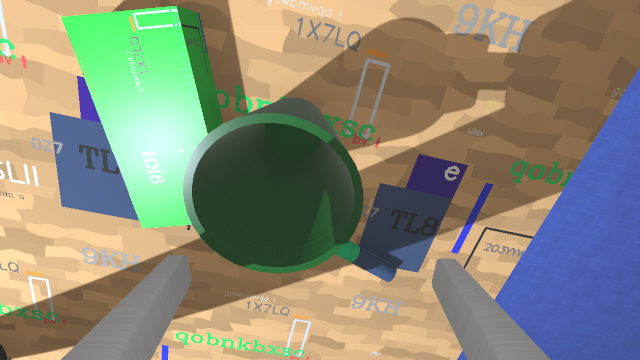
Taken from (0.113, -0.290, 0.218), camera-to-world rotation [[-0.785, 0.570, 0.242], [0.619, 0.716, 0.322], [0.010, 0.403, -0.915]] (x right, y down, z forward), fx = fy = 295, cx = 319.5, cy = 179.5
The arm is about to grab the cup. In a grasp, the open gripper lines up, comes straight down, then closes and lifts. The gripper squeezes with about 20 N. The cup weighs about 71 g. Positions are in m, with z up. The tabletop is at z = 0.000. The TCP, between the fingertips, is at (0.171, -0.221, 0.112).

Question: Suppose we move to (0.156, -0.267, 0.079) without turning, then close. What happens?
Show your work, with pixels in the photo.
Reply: Open fingertips: (163, 147) and (388, 152)
Their height above the table: 0.079 m
Way in: clear.
The fingers overlap it by 0.033 m from their tips.
Width at the pads: 0.069 m
Once gripped, the pads press on it about 10° from head-on.
Weight: about 71 g
Center of mass: (287, 155), 0.011 m horizontally from the middle of where it's gripped
The pads can hold that.
Answer: It's held firmly, and lifts cleanly.

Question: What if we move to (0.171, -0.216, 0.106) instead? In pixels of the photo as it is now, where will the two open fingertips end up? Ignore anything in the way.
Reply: (201, 265) and (434, 268)

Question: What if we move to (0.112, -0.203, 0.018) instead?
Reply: (317, 152) and (470, 155)

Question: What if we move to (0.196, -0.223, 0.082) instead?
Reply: (177, 250) and (373, 253)

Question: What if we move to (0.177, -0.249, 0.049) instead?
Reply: (187, 175) and (365, 178)

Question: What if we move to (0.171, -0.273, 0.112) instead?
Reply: (86, 184) and (368, 189)

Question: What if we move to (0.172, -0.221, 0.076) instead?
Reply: (213, 225) and (408, 228)

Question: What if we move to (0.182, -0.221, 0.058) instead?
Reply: (211, 218) and (387, 221)
